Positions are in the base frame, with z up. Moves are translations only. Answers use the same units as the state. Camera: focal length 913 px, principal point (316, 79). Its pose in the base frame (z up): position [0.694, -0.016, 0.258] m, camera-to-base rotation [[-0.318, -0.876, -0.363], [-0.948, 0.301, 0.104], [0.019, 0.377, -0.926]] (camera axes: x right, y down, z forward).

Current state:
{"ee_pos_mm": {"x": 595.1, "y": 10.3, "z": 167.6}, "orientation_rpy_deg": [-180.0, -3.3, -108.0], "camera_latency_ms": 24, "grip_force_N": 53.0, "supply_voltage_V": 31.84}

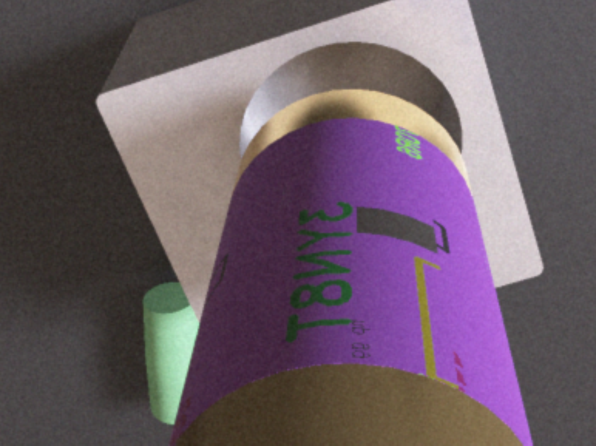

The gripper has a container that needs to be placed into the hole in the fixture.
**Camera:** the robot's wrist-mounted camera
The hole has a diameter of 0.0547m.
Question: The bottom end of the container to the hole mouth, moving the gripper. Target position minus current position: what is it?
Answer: {"x": 2.7, "y": -1.7, "z": -17.2}

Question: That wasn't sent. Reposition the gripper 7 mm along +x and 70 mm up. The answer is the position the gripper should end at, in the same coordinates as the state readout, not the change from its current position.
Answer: {"x": 602.1, "y": 10.3, "z": 237.6}
